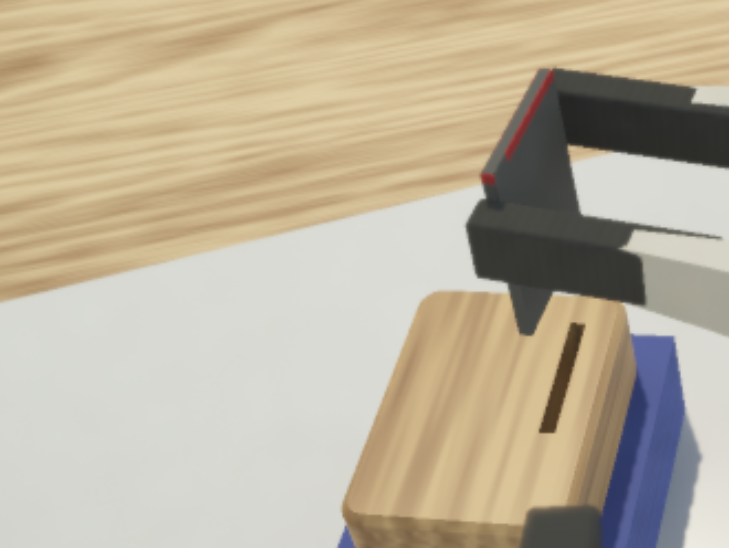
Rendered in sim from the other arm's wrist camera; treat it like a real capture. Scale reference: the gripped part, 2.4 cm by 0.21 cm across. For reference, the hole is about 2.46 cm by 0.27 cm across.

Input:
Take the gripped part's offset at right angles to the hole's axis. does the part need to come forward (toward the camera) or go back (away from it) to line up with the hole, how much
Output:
back, 4 mm
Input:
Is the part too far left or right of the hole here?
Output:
right
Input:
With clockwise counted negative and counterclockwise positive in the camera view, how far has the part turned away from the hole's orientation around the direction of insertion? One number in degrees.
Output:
-7°
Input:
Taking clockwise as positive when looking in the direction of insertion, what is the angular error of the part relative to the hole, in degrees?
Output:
7°
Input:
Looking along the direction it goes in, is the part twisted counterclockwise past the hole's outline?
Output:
No.
